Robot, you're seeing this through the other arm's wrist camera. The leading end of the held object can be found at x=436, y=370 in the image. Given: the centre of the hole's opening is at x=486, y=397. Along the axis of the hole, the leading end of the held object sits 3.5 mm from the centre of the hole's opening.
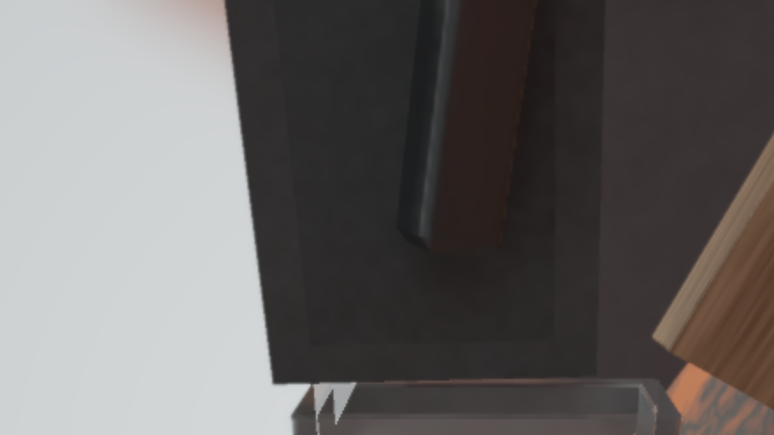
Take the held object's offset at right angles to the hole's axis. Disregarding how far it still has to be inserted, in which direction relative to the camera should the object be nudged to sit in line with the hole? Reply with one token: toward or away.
toward
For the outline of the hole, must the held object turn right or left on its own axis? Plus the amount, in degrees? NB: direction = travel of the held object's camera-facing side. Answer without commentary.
0 deg
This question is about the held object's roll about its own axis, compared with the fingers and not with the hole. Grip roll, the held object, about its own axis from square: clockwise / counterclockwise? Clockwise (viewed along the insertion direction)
Clockwise
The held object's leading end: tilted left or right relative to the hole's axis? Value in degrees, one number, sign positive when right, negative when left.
2
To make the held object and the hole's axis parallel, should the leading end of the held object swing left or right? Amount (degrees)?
Left, 2 deg
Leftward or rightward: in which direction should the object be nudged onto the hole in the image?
Rightward
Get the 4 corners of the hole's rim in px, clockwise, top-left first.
x=332, y=384, x=639, y=384, x=655, y=411, x=317, y=411
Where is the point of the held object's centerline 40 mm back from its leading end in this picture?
x=419, y=40
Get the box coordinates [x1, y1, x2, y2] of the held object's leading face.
[272, 356, 596, 385]
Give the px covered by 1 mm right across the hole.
7.3
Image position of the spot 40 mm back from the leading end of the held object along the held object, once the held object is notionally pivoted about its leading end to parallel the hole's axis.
x=428, y=40
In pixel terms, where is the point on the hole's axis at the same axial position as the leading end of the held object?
x=486, y=372
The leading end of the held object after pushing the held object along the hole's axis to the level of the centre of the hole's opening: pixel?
x=437, y=394
